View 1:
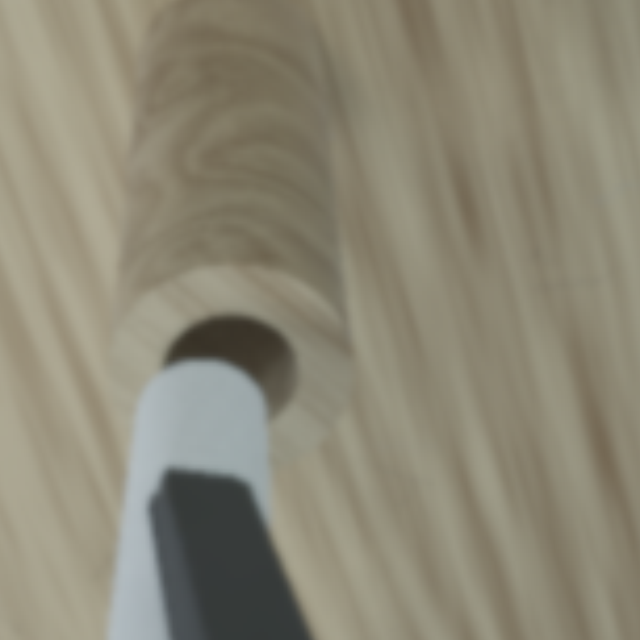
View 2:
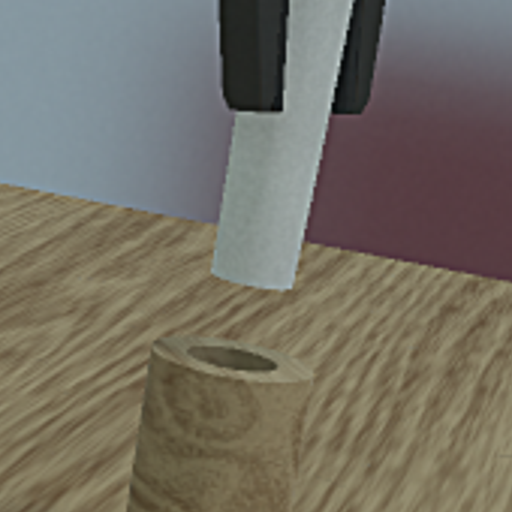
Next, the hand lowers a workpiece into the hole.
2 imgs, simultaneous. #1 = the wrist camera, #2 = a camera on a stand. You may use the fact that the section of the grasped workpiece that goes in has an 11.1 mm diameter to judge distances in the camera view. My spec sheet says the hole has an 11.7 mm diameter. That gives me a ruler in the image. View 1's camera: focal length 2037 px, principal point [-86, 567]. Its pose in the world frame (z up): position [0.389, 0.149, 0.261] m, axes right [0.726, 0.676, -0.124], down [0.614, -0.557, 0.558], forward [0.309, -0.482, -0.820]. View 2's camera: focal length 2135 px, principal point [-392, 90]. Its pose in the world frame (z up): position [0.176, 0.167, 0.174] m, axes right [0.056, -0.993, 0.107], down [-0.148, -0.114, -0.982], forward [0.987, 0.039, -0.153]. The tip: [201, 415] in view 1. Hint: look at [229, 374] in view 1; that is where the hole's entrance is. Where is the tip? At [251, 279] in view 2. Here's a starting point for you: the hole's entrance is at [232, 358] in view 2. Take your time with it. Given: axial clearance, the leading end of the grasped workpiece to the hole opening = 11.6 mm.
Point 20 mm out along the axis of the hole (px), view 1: [230, 498]
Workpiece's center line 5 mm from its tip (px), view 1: [199, 449]
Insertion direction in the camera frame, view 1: [0.12, -0.56, 0.82]
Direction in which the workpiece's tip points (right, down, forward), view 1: [0.13, -0.59, 0.80]
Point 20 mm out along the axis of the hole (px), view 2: [255, 210]
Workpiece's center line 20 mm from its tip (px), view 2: [279, 127]
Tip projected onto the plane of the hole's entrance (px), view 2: [237, 365]
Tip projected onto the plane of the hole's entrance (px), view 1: [202, 348]

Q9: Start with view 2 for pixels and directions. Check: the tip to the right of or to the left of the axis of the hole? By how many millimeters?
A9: 0.9 mm right

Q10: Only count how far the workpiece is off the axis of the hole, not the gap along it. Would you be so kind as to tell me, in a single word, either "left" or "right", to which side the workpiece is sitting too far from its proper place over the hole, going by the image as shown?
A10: right

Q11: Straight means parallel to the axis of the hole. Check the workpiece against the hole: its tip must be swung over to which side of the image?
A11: Right

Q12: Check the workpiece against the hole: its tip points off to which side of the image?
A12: Left

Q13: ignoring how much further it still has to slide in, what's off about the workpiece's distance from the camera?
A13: it's too close

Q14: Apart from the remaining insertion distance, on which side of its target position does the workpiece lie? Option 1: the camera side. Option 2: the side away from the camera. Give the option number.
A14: 1

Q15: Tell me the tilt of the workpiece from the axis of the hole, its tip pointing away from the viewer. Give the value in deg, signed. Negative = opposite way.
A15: -2

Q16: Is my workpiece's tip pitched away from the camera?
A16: No.

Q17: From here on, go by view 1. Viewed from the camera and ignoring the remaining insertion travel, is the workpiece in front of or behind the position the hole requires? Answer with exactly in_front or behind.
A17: in_front

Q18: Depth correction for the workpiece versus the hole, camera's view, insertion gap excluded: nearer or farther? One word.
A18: farther

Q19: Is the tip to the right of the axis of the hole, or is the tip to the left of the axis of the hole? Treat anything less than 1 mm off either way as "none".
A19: Left

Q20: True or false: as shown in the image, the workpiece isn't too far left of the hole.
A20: False
